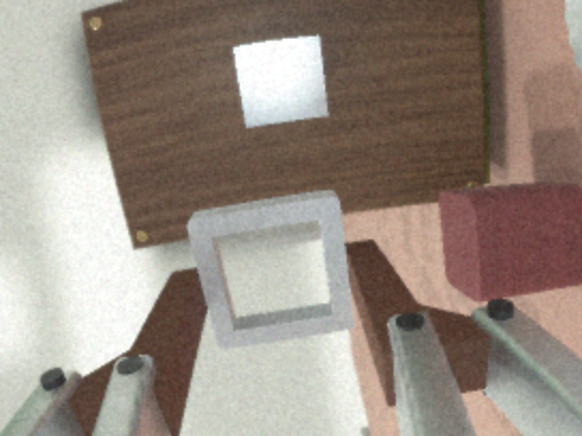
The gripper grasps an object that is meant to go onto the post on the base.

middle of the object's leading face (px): (274, 266)
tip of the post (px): (281, 81)
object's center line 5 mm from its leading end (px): (274, 274)
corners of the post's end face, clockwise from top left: (233, 47), (319, 35), (328, 115), (246, 127)
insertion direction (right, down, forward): [-0.13, -0.49, 0.86]
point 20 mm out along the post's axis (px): (284, 85)

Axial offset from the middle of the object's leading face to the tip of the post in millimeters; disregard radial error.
Can't tell exactly from nearly end-on: probably 10 to 23 mm. A side view would help.
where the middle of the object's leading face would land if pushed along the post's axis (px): (273, 245)

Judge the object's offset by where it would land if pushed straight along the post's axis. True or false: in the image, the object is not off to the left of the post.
False

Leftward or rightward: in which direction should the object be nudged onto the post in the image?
Rightward

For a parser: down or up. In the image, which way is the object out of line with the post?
down

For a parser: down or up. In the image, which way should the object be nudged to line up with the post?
up

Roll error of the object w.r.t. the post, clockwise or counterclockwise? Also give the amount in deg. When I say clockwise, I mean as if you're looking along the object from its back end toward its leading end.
counterclockwise, 0.4°
